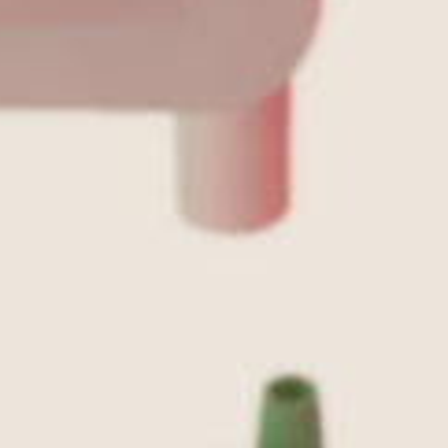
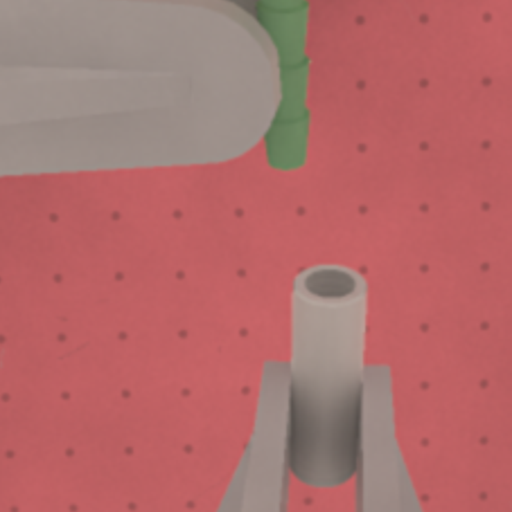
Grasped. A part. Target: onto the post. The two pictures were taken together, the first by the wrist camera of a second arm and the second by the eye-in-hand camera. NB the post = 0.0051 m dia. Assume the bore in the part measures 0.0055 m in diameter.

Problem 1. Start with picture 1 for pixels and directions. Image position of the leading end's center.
(232, 205)
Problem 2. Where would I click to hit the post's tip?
(290, 391)
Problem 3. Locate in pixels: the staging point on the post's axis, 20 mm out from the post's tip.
(295, 145)
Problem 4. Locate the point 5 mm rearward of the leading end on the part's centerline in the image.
(231, 143)
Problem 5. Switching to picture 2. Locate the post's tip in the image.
(286, 161)
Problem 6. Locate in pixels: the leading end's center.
(330, 283)
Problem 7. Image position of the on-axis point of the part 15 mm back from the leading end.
(325, 392)
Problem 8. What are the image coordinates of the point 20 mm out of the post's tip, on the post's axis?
(291, 317)
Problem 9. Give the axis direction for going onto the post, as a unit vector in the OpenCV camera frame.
[-0.02, -0.82, -0.57]
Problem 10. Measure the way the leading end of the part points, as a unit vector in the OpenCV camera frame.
[0.02, -0.82, -0.57]
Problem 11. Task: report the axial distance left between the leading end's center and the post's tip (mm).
12
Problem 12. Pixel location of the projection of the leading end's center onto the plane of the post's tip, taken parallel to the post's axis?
(329, 184)
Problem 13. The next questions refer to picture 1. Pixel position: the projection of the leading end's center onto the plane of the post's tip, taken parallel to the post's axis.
(233, 344)
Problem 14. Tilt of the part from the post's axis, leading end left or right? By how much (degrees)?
0°
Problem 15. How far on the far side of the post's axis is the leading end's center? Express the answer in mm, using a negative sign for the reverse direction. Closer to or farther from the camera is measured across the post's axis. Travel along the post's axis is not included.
5
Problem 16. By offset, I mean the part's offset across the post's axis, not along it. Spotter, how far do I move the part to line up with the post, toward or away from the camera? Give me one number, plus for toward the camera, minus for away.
+5 mm
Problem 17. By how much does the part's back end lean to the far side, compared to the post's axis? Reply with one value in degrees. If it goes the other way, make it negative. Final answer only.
-2
